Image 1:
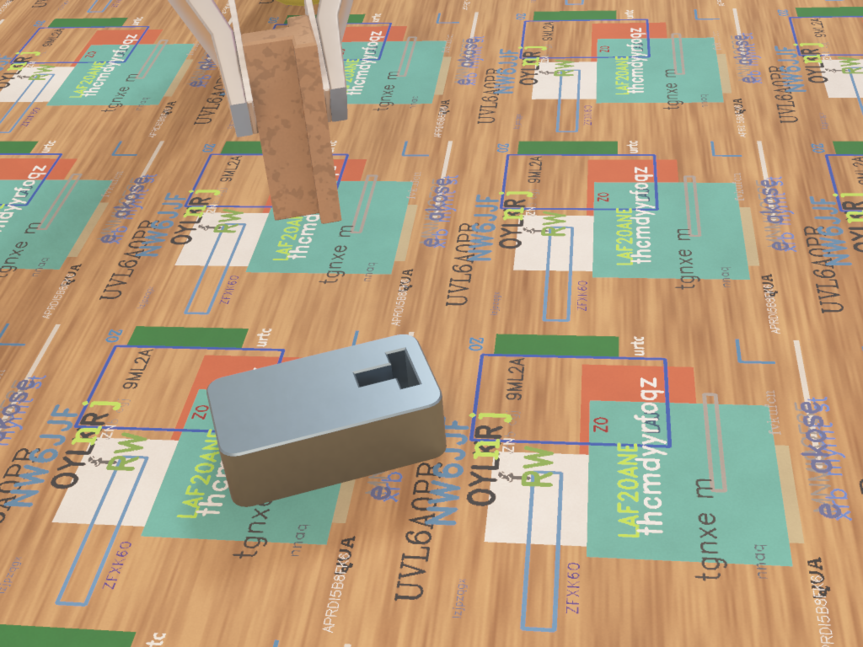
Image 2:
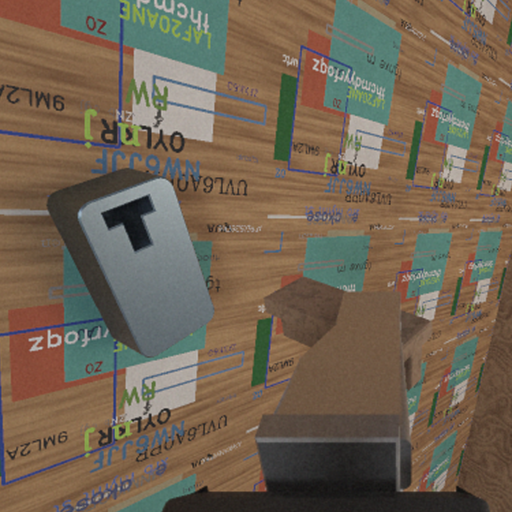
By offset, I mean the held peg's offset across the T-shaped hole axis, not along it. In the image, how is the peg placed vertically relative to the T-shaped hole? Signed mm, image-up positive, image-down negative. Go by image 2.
-9.7 mm
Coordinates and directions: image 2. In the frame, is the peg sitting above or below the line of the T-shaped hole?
Below
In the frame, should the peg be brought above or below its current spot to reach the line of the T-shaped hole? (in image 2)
Above
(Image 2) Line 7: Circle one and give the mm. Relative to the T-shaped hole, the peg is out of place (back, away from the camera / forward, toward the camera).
Back, away from the camera, 19.0 mm
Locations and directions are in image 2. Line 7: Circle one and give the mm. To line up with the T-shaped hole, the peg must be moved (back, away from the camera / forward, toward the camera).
Forward, toward the camera, 19.0 mm
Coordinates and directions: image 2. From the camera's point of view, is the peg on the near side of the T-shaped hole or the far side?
The far side.
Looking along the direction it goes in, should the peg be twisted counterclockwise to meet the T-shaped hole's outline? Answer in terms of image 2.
Yes.
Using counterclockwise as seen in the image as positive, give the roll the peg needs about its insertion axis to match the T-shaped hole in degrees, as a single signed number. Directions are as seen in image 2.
5.0
